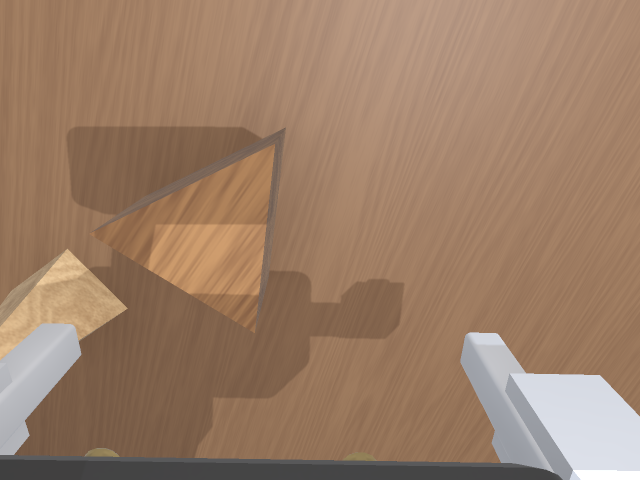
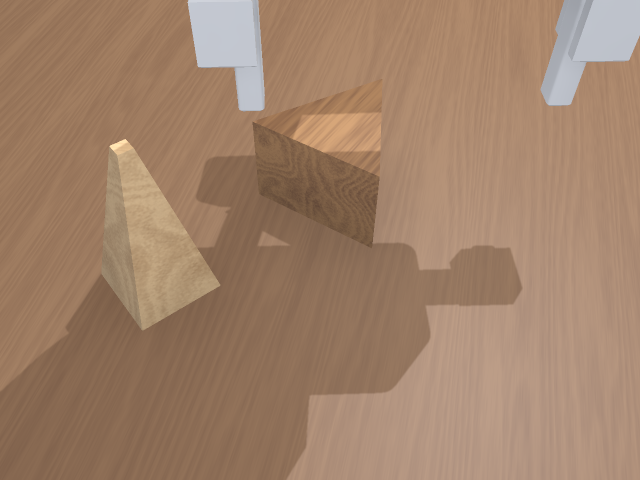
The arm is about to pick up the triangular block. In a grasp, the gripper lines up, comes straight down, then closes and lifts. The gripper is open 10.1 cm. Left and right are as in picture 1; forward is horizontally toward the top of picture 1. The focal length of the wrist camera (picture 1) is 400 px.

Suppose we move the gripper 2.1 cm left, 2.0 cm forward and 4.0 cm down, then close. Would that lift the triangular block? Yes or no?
Yes

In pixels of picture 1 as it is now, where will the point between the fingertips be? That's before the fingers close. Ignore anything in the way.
(221, 222)

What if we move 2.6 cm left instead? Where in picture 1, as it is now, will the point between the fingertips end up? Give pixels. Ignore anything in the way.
(173, 342)

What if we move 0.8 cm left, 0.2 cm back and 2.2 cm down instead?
(254, 304)

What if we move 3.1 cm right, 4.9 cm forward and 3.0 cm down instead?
(381, 139)

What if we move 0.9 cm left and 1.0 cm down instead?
(243, 321)

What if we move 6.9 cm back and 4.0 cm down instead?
(289, 421)

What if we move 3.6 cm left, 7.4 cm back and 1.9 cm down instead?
(191, 475)
